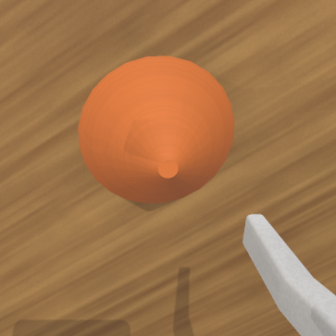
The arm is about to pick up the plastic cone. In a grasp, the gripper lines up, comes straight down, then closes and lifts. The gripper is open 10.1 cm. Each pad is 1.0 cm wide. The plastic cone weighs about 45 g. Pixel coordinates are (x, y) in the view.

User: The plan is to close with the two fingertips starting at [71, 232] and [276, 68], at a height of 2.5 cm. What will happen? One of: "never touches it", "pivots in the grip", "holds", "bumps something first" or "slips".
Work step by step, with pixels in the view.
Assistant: Way in: clear.
The fingers overlap it by 1.1 cm from their tips.
They meet a corner or a slope.
That's too steep for friction to hold.
Answer: slips
